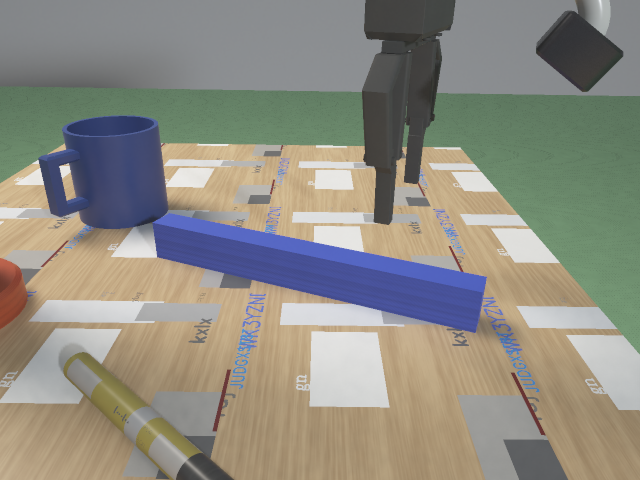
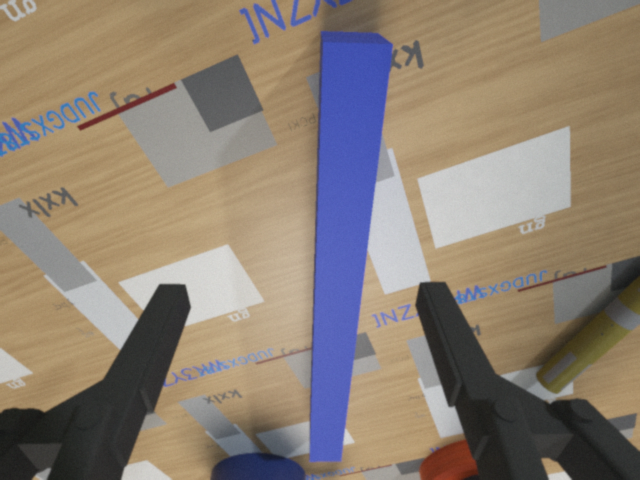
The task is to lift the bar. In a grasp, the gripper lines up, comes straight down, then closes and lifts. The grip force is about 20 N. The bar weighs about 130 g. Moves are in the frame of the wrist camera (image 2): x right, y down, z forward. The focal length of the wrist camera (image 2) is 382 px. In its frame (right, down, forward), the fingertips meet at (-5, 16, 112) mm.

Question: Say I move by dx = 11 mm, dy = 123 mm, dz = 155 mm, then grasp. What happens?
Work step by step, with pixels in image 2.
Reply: Open fingertips: (281, 439) and (376, 438)
Their height above the table: 11 mm
Way in: clear.
Between the pads: nothing. They close 3 mm to the side of it.
Answer: The fingers miss it, and close on air.
